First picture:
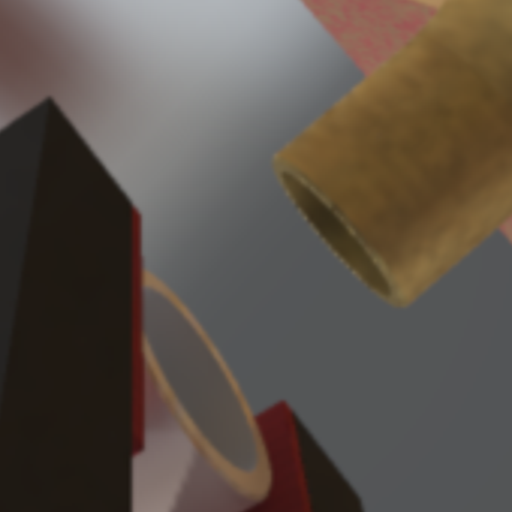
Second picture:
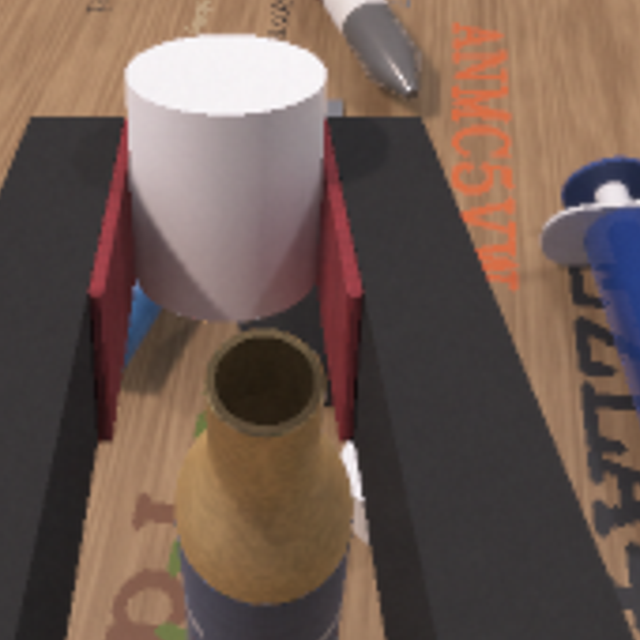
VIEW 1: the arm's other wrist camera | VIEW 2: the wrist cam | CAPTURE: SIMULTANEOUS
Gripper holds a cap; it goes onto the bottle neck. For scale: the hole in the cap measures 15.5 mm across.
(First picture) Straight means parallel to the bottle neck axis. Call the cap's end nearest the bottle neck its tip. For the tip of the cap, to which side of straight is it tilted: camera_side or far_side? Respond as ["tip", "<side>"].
["tip", "camera_side"]

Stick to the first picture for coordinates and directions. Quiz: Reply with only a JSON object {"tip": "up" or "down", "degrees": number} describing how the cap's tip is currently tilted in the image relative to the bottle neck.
{"tip": "down", "degrees": 8.7}

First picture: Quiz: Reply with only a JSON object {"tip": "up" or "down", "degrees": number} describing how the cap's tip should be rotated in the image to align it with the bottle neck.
{"tip": "up", "degrees": 8.7}
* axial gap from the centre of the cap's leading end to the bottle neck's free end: 13.5 mm
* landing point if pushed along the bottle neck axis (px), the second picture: x=228, y=339
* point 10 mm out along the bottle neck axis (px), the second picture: x=264, y=327
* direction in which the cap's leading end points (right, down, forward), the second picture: [0.00, 0.92, 0.40]
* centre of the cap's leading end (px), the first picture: x=198, y=377

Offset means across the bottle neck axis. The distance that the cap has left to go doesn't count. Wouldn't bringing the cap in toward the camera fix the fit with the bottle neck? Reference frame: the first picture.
Yes

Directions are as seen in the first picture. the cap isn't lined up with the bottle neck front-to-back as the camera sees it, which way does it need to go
forward, toward the camera
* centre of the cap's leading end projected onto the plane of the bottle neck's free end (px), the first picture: x=338, y=257
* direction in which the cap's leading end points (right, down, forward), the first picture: [0.82, -0.53, -0.23]
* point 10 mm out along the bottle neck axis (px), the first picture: x=225, y=328
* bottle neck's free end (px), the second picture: x=264, y=379
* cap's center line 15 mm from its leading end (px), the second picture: x=225, y=142
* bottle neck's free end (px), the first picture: x=335, y=234
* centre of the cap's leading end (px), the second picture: x=225, y=267
